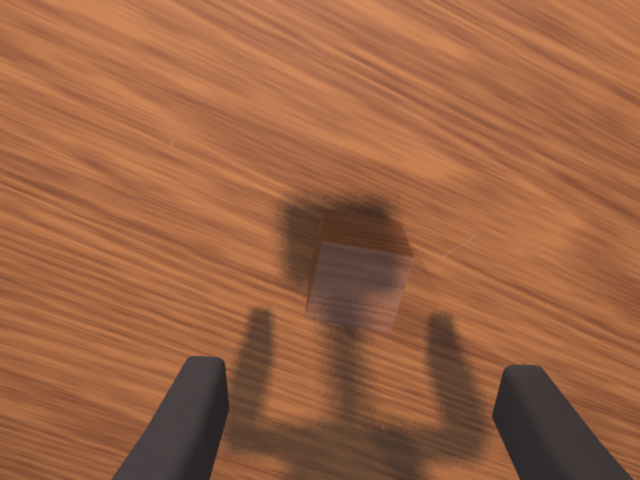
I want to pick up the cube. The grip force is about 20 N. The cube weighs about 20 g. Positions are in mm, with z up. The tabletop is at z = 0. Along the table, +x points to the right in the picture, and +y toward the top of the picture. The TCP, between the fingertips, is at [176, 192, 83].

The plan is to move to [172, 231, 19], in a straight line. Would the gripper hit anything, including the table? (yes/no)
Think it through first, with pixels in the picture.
Path of the gripper's tip: [361, 390] to [338, 164]
Height above the table: 83 mm to 19 mm
Nothing is in the way.
Answer: no
